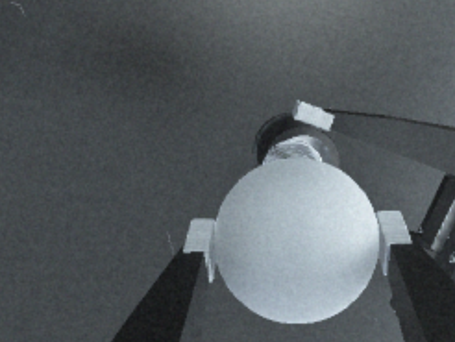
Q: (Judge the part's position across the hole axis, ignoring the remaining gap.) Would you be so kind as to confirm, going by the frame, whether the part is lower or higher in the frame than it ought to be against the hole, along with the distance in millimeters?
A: Higher, 2.5 mm

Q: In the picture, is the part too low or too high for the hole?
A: It's too high in the picture.

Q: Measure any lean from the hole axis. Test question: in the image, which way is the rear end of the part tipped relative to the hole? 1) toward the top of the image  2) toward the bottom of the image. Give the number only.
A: 2

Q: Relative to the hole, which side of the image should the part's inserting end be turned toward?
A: Left

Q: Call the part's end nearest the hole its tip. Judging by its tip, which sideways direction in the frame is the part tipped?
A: Right

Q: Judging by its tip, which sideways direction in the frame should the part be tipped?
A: Left

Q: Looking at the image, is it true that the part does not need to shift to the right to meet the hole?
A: No

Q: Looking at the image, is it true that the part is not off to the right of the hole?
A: Yes
